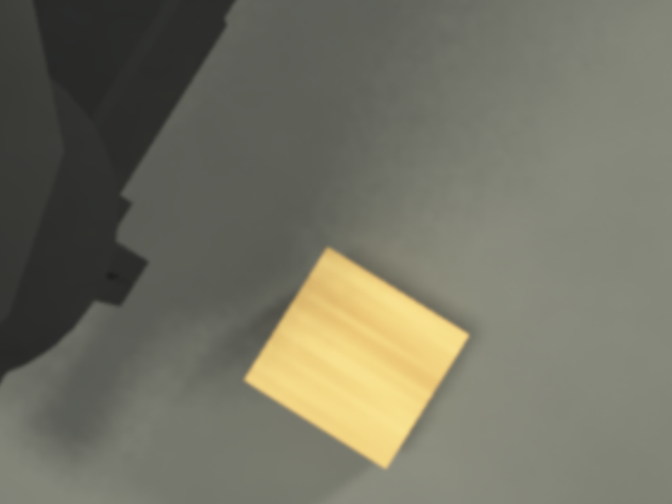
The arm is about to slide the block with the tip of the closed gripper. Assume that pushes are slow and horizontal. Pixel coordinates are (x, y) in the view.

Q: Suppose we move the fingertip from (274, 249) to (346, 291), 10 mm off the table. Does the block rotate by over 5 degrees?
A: Yes.
